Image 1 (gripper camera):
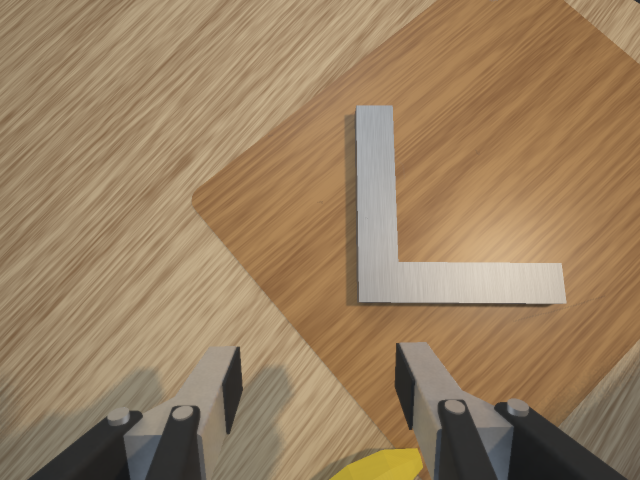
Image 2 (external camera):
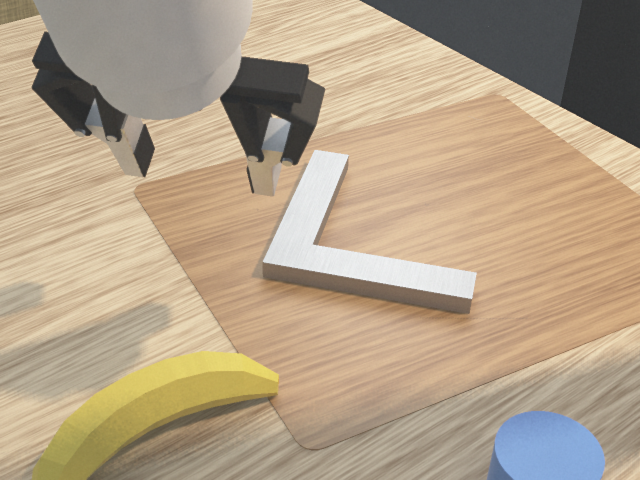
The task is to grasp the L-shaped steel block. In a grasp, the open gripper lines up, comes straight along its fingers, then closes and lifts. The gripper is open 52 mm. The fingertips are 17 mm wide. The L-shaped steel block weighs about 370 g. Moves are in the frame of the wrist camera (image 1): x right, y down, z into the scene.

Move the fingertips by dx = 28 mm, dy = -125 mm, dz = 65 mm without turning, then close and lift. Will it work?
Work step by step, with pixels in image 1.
Open fingertips: (323, 80) and (424, 78)
Their height above the table: 43 mm
Way in: clear.
Between the pads: nothing. They close 68 mm to the side of it.
Answer: No

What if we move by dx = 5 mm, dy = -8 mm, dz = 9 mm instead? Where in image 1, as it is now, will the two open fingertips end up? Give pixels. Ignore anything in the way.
(261, 337) and (404, 334)

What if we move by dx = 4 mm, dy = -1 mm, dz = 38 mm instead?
(268, 336) and (385, 334)

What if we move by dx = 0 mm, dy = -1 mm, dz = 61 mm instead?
(267, 325) and (370, 323)

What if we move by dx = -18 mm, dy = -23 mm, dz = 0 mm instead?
(189, 299) and (342, 296)
